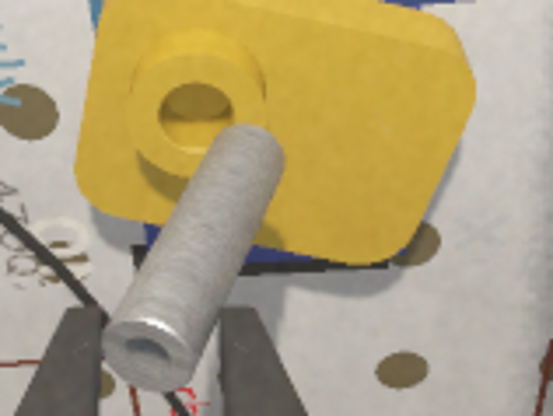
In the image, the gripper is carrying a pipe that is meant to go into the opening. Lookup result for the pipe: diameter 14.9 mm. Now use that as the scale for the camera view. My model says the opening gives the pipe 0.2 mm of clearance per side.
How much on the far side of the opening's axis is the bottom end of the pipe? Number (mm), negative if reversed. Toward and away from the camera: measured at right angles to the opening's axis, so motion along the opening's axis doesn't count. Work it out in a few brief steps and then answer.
Tip at (247, 159), opening at (196, 118)
Gap along the axis ≈ 17.5 mm
Pushed straight in, it lands at (246, 112)
Its miss has a component of 6.4 px nearer to the camera
Scale that way ≈ 4.34 px/mm
Offset = 6.4 / 4.34 = 1.5 mm
Answer: -1.5
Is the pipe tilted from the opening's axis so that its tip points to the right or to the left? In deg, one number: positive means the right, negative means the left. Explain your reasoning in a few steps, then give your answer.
Tip at (247, 159)
50 mm back along its center line: (164, 321)
If it were straight, that would be at (249, 335)
The difference has a component of 85.0 px to the left
At about 6.51 px/mm, that's 85.0 / 6.51 = 13.1 mm
Its tail end leans asin(13.1 / 50) = 15° that way, so its tip points to the right
Answer: 15
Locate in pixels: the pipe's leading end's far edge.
(245, 191)
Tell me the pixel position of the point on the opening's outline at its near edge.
(196, 84)
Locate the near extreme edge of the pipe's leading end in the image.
(249, 124)
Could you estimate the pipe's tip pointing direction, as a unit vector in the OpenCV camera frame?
[0.32, -0.63, 0.71]
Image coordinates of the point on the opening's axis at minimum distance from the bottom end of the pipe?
(193, 164)
